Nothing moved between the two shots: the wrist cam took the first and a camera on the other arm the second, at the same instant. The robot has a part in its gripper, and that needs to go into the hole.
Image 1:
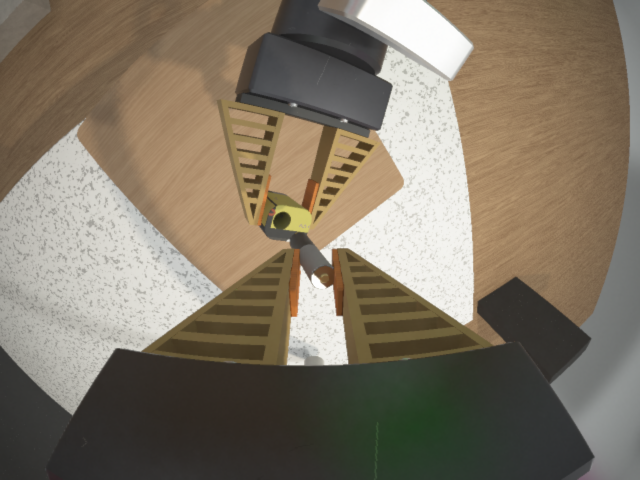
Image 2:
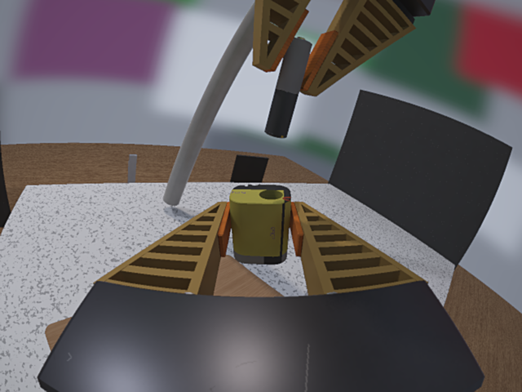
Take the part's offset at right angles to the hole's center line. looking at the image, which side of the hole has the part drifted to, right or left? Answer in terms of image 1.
left

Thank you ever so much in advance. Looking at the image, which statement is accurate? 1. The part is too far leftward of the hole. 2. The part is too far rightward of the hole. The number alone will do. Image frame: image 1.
1

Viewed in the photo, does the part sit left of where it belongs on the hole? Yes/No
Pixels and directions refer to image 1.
Yes

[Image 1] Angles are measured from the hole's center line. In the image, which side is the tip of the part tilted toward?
Right

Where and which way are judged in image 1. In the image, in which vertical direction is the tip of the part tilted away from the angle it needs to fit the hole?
Down

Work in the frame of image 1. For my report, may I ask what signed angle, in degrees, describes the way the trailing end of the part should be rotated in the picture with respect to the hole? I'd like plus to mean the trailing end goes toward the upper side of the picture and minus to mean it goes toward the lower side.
-8°
